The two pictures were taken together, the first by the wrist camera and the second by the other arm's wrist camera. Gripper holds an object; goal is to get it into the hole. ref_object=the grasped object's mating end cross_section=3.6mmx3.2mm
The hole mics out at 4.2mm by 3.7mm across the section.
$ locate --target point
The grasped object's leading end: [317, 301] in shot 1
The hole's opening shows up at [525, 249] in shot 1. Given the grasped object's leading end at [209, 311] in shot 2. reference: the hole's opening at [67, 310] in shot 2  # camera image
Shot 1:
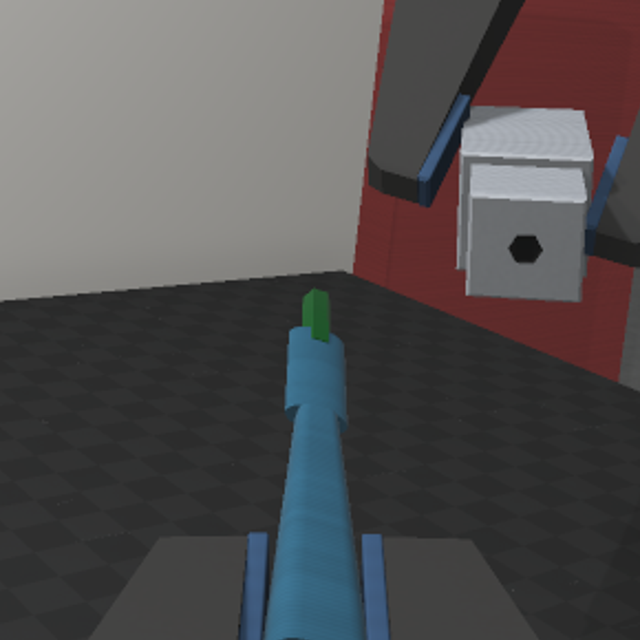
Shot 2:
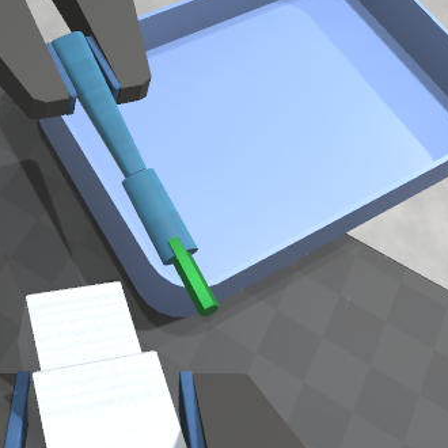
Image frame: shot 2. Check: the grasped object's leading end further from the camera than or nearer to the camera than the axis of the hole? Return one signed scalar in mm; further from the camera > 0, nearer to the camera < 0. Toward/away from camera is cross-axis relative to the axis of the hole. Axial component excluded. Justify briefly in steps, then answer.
Shot 2: leading end at [209, 311], hole at [67, 310]
Shot 1: leading end at [317, 301], hole at [525, 249]
Let g be the gap along the axis, d the offset away from shot 2's camera, and s the offset to the right in shot 2
s ≈ 21.1 mm
In shot 2 it looks -6.1 mm out along the axis: 0.89 g - 0.46 d + 0.04 s = -6.1
In shot 1 it looks 5.7 mm out along the axis: 0.36 g + 0.85 d - 0.39 s = 5.7
Solving: g = 0.5 mm, d = 16.2 mm
=> 16.2

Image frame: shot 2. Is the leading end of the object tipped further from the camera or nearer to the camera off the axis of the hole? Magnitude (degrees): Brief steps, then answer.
Leading end at [209, 311]
50 mm back along its center line: [96, 99]
If it were straight, that would be at [127, 94]
The difference has a component of 5.9 px nearer to the camera
At about 3.16 px/mm, that's 5.9 / 3.16 = 1.9 mm
Its tail end leans asin(1.9 / 50) = 2° that way, so its leading end points further from the camera
=> 2 degrees further

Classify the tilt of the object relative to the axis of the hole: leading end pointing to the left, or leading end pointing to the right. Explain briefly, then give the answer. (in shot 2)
Leading end at [209, 311]
50 mm back along its center line: [96, 99]
If it were straight, that would be at [127, 94]
The difference has a component of 31.3 px to the left
At about 4.84 px/mm, that's 31.3 / 4.84 = 6.5 mm
Its tail end leans asin(6.5 / 50) = 7° that way, so its leading end points to the right
=> right

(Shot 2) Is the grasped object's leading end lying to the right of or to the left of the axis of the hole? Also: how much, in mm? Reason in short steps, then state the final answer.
Leading end at [209, 311], hole at [67, 310]
Gap along the axis ≈ 0.4 mm
Pushed straight in, it lands at [210, 313]
Its miss has a component of 135.4 px to the right
Scale that way ≈ 6.41 px/mm
Offset = 135.4 / 6.41 = 21.1 mm
=> 21.1 mm right

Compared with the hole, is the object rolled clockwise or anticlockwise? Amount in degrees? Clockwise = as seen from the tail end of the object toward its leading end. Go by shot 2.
18 degrees clockwise
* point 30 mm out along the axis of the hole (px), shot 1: [530, 360]
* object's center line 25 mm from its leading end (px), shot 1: [316, 399]
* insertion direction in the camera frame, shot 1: [0.14, -0.24, 0.96]
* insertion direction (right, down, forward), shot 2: [0.25, 0.68, -0.69]
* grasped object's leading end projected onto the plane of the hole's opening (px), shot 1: [317, 299]
